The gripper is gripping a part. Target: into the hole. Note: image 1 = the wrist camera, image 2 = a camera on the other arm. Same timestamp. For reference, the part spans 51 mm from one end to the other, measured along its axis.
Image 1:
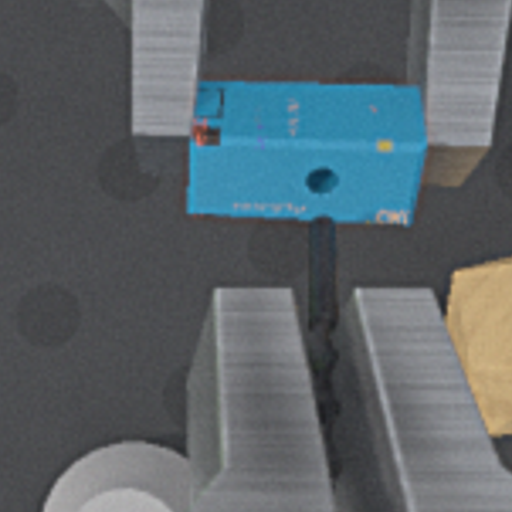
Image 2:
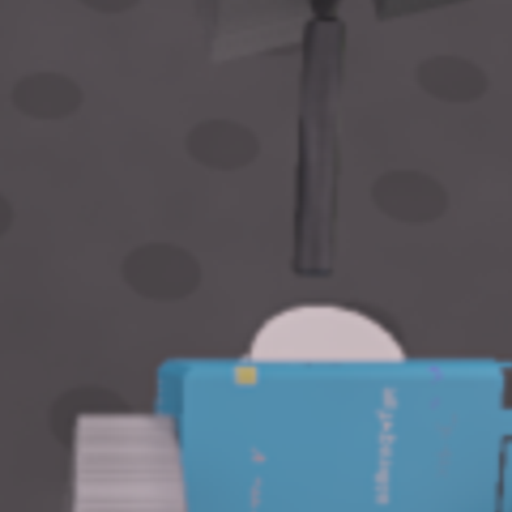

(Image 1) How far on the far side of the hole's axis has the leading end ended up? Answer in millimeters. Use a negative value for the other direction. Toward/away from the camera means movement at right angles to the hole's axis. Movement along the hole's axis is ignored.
1.9
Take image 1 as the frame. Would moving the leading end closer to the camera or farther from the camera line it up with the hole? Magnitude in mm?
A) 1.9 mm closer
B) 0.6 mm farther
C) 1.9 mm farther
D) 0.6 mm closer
A
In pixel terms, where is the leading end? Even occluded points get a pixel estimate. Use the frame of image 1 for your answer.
(322, 224)
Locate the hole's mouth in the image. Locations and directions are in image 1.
(322, 181)
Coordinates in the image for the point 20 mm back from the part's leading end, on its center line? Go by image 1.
(323, 312)
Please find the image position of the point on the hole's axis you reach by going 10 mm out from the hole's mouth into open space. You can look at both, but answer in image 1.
(323, 220)
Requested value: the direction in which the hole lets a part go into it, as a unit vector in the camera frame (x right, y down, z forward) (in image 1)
[0.21, -0.66, 0.72]
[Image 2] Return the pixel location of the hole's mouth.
(315, 363)
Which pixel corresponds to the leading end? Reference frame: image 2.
(312, 274)
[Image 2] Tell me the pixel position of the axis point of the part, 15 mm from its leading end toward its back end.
(320, 111)
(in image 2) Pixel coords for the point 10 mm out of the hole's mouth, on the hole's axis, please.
(320, 256)
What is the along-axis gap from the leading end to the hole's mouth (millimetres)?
8.3
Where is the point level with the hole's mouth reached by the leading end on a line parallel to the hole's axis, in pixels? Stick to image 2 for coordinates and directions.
(308, 362)
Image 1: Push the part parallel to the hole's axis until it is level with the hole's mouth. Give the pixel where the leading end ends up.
(321, 192)
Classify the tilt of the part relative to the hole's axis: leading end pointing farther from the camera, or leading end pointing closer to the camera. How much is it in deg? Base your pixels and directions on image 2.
0°
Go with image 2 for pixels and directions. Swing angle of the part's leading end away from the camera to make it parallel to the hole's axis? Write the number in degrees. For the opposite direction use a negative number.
0
